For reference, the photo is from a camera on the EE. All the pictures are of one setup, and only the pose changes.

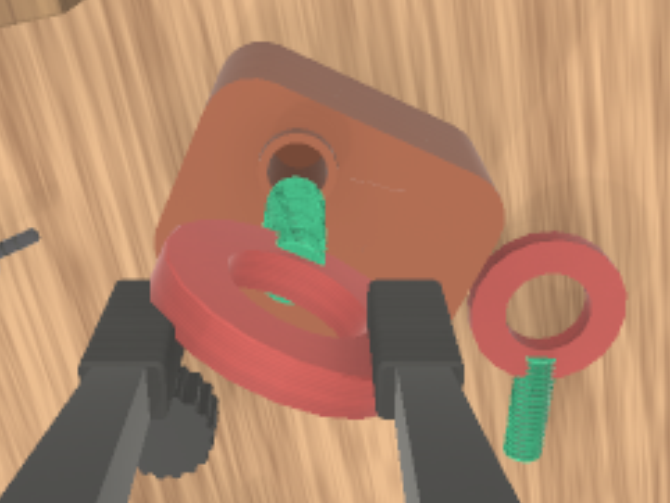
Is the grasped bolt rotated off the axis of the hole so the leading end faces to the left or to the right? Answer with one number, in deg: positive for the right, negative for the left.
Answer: 0
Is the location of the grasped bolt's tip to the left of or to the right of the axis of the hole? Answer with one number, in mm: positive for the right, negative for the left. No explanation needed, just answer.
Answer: 0.0
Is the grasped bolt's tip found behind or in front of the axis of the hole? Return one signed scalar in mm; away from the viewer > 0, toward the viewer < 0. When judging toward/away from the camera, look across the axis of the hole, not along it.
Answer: 0.0
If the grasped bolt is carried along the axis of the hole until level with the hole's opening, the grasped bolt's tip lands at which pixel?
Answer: (297, 172)

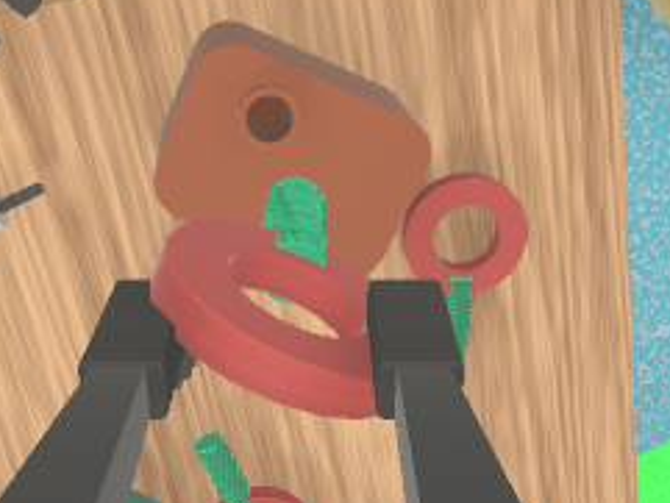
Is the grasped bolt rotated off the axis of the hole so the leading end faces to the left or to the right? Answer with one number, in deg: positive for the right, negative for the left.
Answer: 6
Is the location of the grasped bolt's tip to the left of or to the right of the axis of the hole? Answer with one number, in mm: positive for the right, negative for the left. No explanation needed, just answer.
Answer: 0.2
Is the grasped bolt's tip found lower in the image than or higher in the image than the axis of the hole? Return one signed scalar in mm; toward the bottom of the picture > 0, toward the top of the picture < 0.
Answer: -2.7
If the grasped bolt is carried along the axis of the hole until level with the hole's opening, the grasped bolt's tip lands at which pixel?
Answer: (270, 107)
